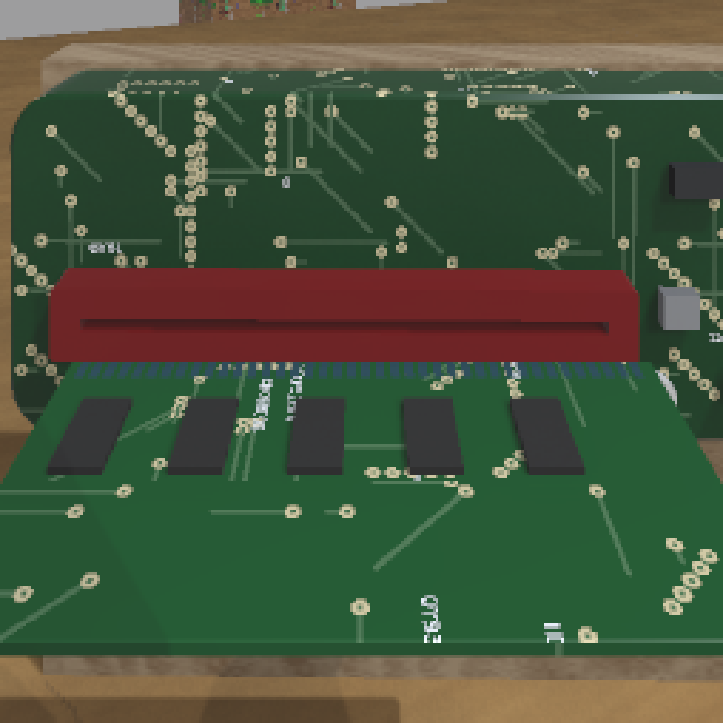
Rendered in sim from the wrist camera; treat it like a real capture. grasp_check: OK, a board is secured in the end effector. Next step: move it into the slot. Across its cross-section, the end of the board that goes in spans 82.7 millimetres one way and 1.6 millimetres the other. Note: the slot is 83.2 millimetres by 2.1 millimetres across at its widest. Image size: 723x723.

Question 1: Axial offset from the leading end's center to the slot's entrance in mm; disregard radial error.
11 mm
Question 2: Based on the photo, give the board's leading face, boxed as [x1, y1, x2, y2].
[86, 360, 636, 371]
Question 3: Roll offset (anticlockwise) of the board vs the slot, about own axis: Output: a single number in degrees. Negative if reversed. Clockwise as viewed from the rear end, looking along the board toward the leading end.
0
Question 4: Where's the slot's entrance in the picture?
(343, 326)
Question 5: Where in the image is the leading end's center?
(361, 365)
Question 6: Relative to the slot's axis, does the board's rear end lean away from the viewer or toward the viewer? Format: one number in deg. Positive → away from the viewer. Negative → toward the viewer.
0
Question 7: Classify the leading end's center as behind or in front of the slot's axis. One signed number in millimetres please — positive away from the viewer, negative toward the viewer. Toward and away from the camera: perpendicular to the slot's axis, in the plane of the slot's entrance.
-1
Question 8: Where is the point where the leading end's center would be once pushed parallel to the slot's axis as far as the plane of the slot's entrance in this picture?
(362, 323)
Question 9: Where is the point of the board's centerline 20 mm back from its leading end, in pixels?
(361, 464)
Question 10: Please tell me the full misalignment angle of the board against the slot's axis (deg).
1
